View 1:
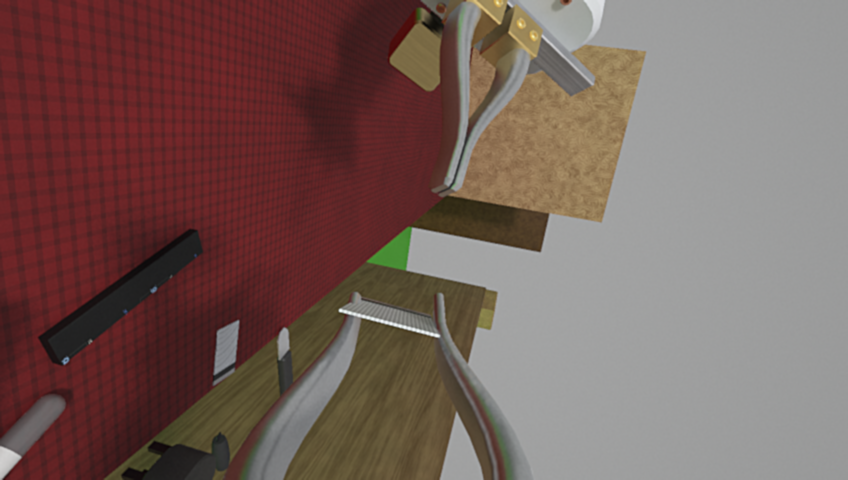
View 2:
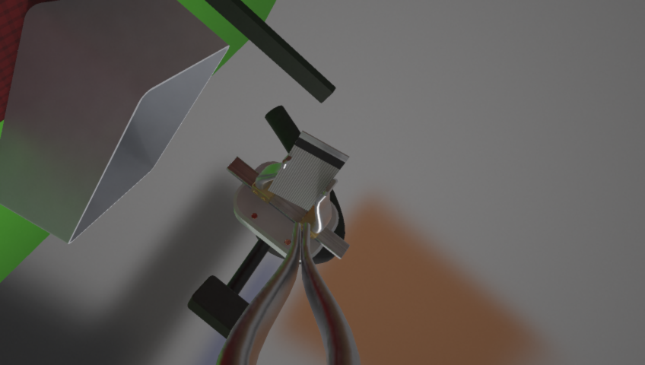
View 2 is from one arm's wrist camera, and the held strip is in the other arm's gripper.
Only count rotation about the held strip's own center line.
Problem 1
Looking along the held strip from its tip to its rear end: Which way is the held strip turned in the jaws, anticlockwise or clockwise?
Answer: Anticlockwise

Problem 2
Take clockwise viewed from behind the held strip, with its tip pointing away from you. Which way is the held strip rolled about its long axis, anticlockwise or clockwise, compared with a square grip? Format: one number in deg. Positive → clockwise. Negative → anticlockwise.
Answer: 14.2

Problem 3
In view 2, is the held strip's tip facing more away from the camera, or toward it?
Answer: Toward

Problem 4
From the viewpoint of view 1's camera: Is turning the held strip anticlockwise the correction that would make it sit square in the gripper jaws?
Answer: Yes
